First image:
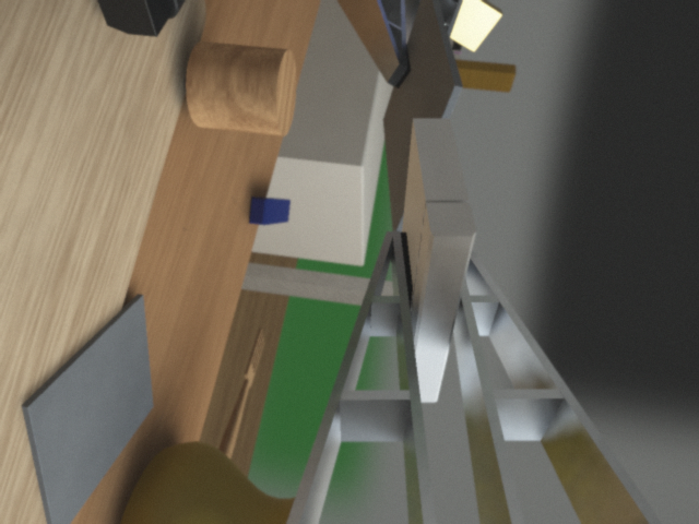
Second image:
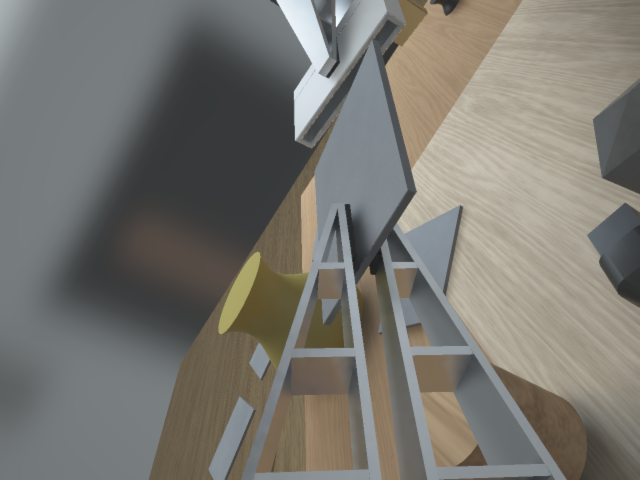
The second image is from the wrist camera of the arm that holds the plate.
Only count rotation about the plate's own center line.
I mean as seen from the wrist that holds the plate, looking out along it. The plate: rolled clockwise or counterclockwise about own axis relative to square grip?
clockwise
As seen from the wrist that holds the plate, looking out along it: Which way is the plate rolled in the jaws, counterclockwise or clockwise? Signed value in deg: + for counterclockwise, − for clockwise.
-17
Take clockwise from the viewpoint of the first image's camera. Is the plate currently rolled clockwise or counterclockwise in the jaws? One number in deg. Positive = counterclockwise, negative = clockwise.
+17
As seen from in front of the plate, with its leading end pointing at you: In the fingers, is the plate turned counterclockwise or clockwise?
counterclockwise
